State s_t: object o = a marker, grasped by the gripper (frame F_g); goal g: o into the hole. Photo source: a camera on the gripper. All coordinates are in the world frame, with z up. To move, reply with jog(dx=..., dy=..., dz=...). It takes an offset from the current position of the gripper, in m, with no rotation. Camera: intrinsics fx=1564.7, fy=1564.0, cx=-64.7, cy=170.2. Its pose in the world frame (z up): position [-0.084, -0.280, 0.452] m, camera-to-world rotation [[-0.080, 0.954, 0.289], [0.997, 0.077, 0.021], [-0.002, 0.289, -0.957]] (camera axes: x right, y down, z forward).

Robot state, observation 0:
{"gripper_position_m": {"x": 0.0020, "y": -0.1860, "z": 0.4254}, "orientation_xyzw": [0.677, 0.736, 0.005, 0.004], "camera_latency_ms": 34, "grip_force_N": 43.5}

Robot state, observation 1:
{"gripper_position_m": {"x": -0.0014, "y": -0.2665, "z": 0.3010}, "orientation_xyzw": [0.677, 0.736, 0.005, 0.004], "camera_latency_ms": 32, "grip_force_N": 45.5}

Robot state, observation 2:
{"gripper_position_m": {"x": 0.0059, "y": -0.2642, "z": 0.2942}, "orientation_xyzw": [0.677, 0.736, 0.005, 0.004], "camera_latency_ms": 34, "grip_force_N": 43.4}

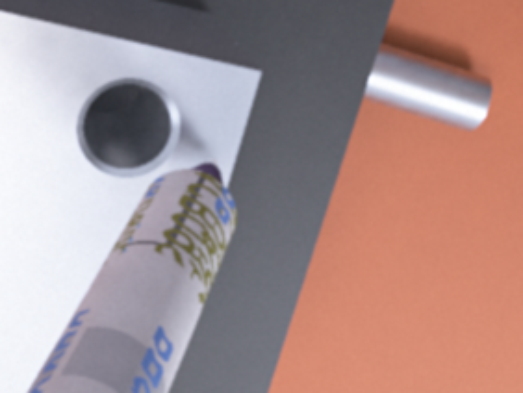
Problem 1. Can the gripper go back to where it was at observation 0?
jog(dx=-0.0039, dy=0.0782, dz=0.1312)
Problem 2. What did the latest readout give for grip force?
43.4 N
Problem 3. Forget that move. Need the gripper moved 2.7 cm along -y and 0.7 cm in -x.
jog(dx=-0.0070, dy=-0.0270, dz=0.0000)
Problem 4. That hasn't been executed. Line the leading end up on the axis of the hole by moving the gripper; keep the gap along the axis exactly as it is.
jog(dx=-0.0045, dy=-0.0165, dz=0.0000)
